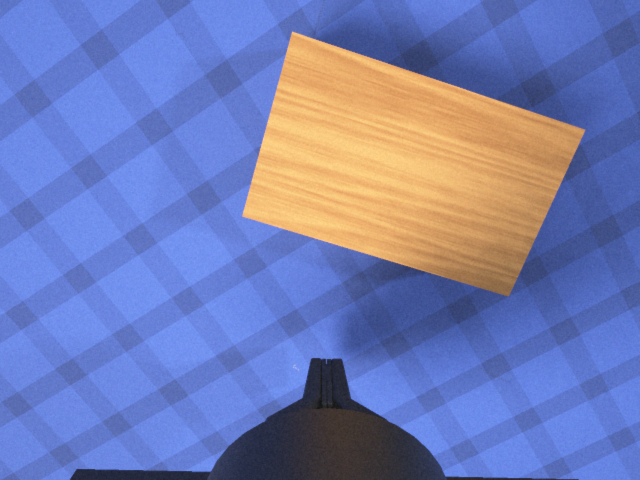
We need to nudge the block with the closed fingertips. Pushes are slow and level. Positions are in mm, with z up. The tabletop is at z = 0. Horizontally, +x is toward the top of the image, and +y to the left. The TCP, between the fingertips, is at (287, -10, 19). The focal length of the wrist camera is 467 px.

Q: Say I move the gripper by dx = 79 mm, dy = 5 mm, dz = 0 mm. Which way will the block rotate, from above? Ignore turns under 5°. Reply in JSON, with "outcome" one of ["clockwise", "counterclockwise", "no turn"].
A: {"outcome": "clockwise"}

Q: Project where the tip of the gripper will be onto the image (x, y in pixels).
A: (311, 161)

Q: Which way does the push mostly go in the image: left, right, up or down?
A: up

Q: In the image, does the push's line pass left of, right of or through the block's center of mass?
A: Left of it
